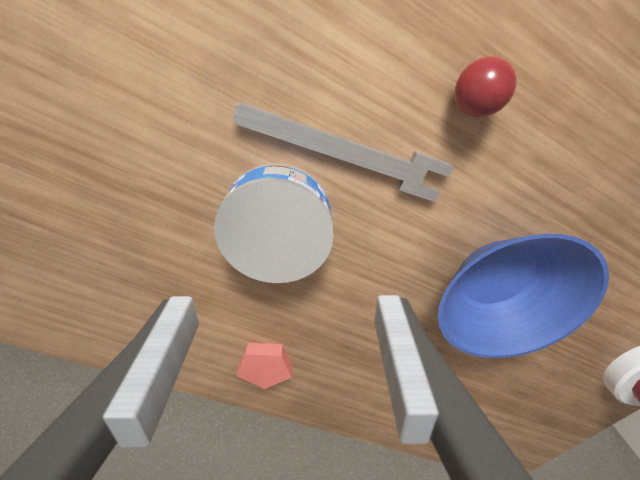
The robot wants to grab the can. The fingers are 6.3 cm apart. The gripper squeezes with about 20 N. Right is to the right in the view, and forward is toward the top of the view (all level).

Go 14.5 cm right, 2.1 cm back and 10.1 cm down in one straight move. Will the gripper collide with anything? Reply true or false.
false
